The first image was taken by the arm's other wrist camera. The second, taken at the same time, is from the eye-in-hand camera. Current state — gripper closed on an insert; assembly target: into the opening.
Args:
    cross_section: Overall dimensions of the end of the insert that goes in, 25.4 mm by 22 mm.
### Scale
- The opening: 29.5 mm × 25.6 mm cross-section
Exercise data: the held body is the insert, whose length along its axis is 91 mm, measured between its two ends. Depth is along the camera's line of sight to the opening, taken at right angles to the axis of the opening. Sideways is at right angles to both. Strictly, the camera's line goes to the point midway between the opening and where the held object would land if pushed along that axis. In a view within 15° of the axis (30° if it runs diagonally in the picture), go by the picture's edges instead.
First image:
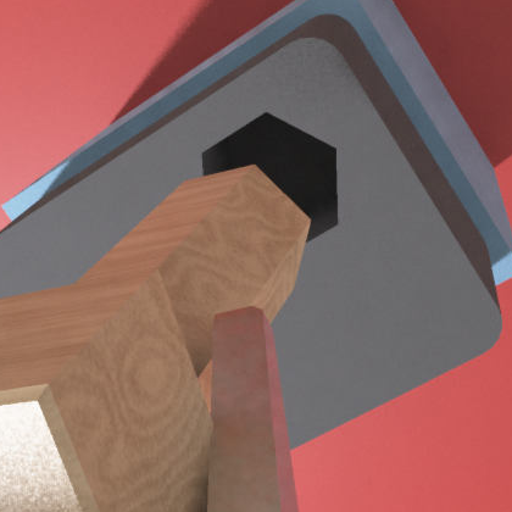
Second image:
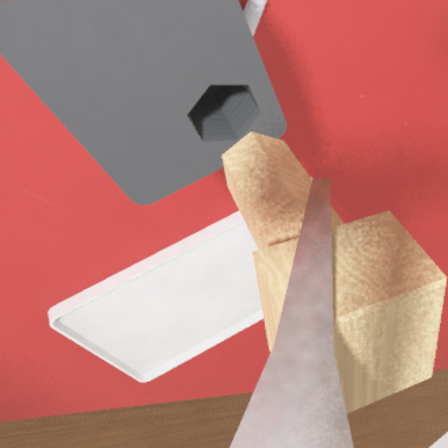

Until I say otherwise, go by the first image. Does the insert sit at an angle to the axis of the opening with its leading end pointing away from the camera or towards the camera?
Towards
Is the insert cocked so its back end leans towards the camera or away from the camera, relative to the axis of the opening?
Away
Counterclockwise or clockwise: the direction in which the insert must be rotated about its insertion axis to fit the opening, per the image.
counterclockwise
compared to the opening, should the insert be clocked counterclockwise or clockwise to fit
counterclockwise
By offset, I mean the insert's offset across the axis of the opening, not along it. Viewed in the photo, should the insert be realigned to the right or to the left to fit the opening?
Right
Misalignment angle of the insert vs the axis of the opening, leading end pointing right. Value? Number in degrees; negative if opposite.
6
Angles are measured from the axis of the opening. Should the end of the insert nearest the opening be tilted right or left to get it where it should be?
left
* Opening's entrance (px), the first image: [269, 188]
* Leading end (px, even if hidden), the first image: [240, 233]
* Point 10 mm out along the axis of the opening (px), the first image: [263, 201]
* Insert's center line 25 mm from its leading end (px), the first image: [188, 294]
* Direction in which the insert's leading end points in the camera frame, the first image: [0.37, -0.42, 0.83]
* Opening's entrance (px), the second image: [225, 114]
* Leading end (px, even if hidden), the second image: [255, 162]
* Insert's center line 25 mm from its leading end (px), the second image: [278, 201]
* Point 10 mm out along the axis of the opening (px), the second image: [233, 129]
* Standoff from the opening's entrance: 31.5 mm
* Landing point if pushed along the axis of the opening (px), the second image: [226, 111]
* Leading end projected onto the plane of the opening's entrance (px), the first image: [264, 188]
